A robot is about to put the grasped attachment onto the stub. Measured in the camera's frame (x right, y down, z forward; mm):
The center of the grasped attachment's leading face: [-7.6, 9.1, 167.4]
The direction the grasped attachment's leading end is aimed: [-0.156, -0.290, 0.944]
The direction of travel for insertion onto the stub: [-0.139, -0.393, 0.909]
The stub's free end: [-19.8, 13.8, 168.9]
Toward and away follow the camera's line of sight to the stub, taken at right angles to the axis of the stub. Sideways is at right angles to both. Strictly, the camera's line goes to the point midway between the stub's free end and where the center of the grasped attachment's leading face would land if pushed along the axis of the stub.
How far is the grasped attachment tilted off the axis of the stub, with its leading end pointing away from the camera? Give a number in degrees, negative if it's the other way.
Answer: +6

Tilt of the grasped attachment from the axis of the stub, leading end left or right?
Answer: Left

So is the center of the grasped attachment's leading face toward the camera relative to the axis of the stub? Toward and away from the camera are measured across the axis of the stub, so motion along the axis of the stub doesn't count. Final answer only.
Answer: Yes

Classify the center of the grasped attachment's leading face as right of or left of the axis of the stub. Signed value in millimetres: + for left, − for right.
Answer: -12.5
